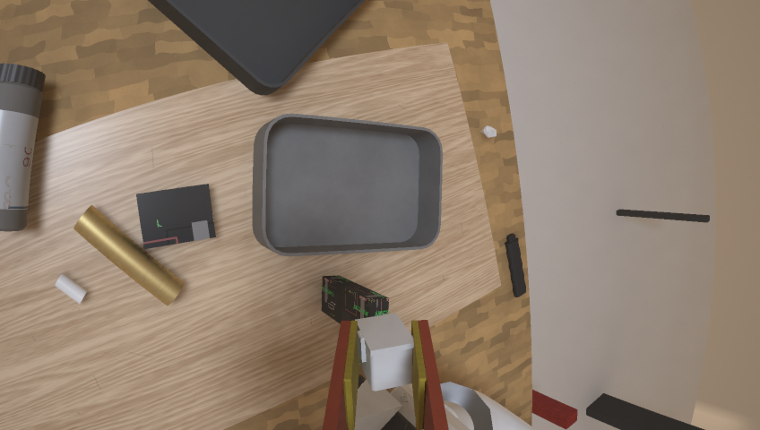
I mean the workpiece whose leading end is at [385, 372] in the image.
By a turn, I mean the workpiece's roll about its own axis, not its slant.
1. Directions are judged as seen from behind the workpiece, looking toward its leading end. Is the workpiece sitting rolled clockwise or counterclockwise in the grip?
Counterclockwise
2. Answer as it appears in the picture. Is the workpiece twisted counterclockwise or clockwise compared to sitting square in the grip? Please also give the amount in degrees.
16.6 degrees counterclockwise
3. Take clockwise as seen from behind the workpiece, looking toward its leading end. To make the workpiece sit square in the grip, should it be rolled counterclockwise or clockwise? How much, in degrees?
16.6 degrees clockwise
